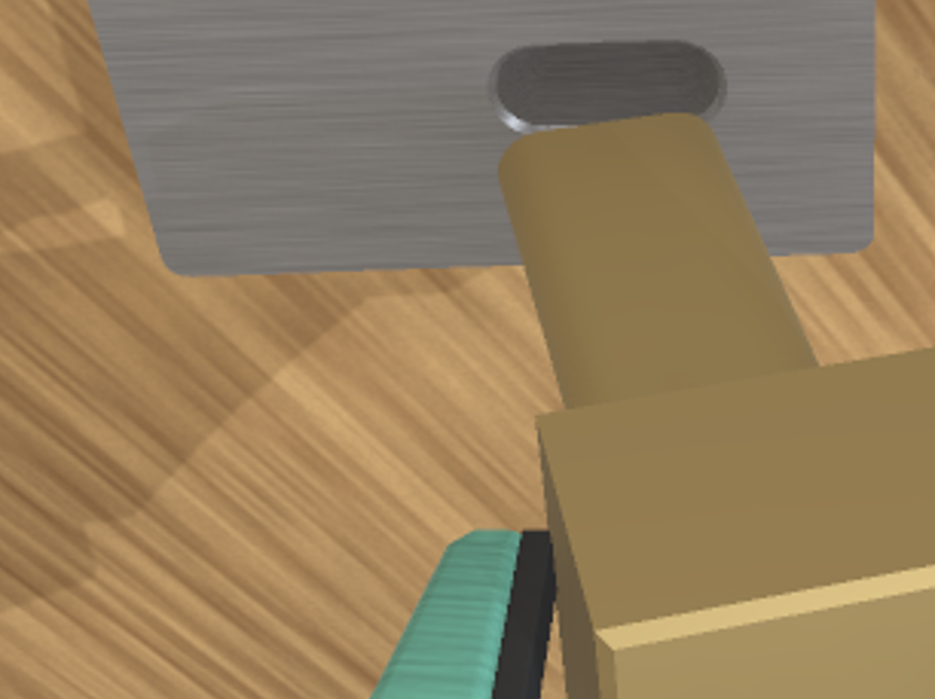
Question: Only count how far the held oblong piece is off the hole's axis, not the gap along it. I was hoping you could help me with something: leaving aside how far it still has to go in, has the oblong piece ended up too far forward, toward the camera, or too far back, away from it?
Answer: back
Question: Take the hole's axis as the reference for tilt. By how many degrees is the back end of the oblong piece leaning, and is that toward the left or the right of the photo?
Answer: 13°, toward the right.
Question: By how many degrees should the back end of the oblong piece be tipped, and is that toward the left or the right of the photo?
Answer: 13°, toward the left.
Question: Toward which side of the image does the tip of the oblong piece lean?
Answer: Left
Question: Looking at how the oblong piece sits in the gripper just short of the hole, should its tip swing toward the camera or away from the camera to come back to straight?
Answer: Its tip should swing 5° toward the camera.
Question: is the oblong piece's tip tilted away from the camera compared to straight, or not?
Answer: yes
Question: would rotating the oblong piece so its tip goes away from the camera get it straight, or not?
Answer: no
